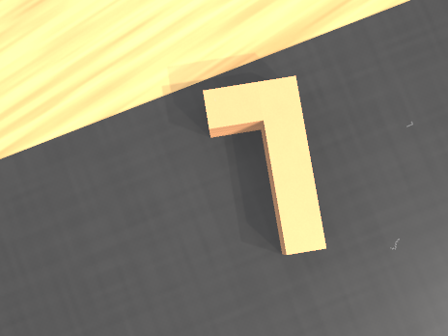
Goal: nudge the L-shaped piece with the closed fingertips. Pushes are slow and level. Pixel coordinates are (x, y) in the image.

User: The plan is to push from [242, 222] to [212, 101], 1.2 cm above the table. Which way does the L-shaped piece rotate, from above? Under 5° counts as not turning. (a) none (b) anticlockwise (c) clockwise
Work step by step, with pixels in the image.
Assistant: In the image, it goes mostly up.
The center of mass is at [275, 153].
The push's line passes left of the center of mass.
Pushing up, left of the center of mass, turns it clockwise.
Answer: c
